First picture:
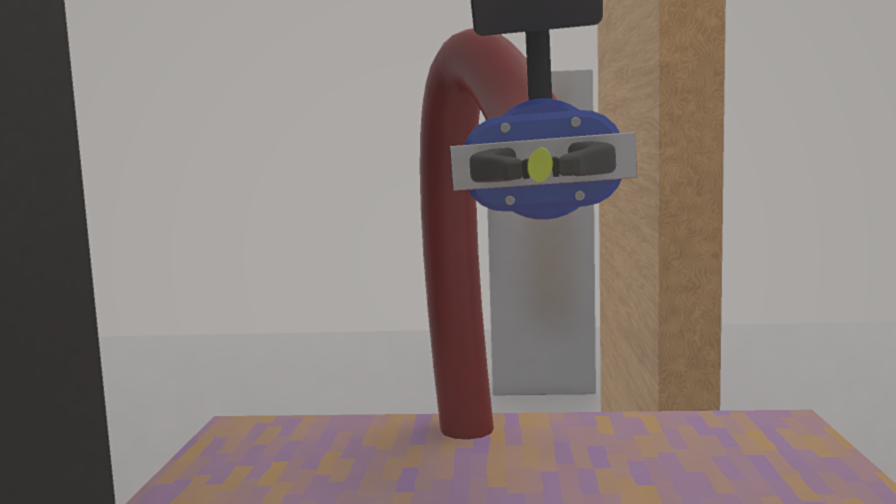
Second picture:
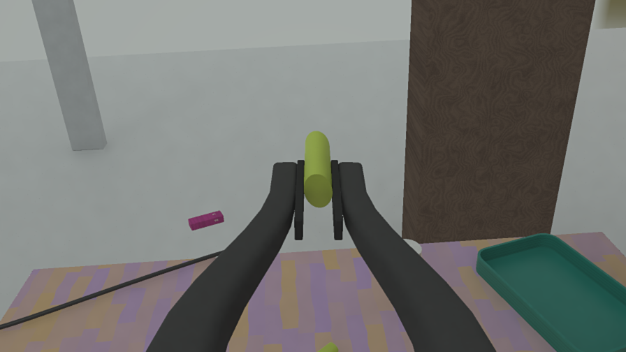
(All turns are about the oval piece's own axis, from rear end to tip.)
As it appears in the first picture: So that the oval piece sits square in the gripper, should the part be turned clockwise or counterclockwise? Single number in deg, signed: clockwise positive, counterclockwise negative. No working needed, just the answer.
-10

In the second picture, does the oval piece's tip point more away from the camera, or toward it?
Away

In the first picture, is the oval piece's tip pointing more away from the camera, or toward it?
Toward
